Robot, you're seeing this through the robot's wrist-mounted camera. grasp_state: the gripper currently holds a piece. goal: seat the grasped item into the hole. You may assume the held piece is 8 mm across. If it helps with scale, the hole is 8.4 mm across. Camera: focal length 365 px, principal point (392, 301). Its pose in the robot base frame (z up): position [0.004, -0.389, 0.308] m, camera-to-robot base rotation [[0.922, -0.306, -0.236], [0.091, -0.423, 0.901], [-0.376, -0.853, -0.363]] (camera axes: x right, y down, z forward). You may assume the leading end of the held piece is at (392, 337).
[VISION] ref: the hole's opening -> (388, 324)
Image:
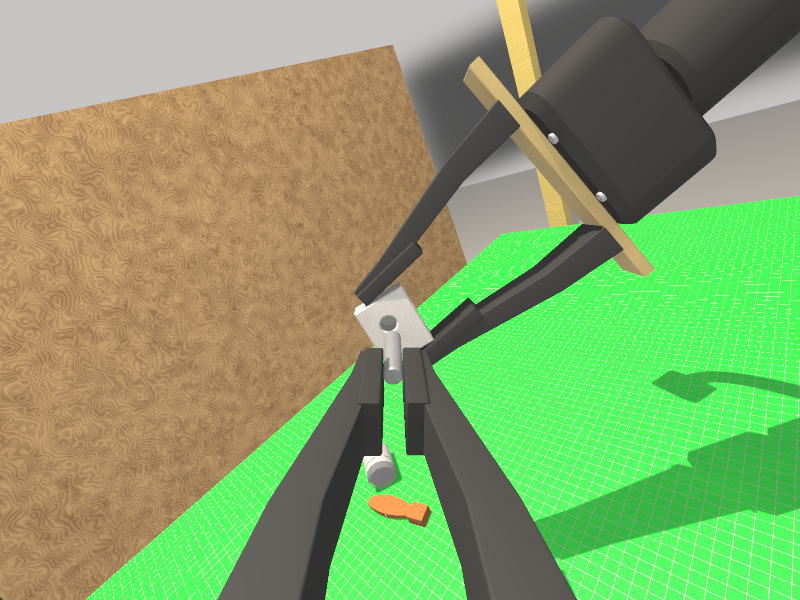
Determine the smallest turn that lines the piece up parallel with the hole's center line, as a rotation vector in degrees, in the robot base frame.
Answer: [-5, 0, 4]

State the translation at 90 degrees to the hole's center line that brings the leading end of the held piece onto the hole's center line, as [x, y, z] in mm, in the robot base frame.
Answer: [-0.1, 0.8, 4.7]

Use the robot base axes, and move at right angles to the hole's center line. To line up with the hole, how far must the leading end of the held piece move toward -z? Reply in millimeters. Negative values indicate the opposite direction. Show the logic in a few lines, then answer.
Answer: Move to the right ≈ -1.3 mm, along [0.95, 0.15, -0.28]
Move further from the camera ≈ -4.6 mm, along [-0.25, -0.21, -0.94]
z: -1.3 × -0.28 + -4.6 × -0.94 = 4.7 mm
=> -4.7

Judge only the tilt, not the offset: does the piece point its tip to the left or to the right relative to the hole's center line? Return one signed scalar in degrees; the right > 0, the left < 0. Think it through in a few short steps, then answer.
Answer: Tip at (392, 337)
30 mm back along its center line: (393, 366)
If it were straight, that would be at (395, 359)
The difference has a component of 3.2 px to the left
At about 2.38 px/mm, that's 3.2 / 2.38 = 1.3 mm
Its rear end leans asin(1.3 / 30) = 2° that way, so its tip points to the right
=> +2

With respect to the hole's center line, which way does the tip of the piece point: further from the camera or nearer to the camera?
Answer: nearer

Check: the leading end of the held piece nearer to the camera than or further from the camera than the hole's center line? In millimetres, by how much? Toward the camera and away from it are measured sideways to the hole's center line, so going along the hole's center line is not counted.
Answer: further, 4.6 mm

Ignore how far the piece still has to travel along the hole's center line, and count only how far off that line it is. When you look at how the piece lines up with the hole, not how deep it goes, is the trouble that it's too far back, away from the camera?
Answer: Yes

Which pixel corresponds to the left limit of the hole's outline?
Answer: (380, 325)

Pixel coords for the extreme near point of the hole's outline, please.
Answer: (387, 316)

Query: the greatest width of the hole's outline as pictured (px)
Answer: 16 px

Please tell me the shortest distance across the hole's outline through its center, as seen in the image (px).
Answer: 15 px

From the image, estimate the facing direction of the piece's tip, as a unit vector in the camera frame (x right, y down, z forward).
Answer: [0.00, -0.31, 0.95]

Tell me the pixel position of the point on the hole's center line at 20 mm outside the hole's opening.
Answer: (389, 335)

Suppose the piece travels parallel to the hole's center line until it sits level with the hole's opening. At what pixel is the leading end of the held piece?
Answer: (392, 332)
